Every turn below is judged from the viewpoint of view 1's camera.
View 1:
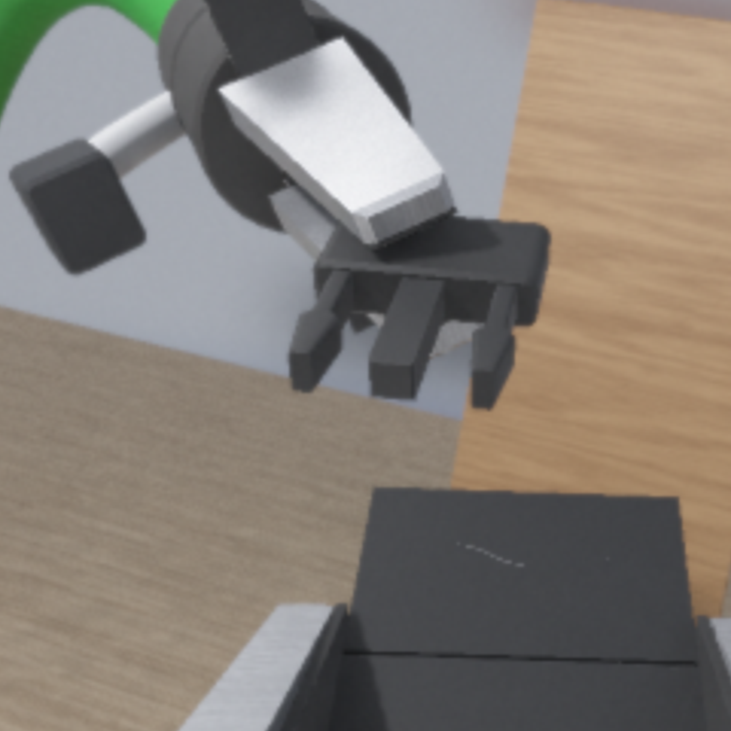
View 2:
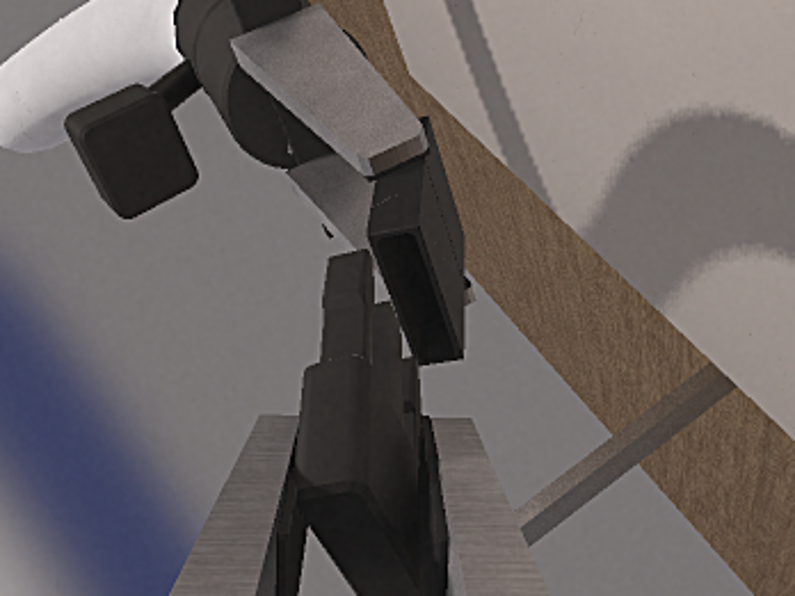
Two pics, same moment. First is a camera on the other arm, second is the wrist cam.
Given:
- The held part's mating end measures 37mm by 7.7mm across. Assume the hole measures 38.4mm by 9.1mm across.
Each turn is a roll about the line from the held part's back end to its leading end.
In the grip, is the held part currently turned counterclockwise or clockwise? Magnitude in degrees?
18.9° clockwise

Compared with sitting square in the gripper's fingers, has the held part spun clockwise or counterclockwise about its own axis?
Clockwise

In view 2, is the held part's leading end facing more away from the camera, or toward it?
Away
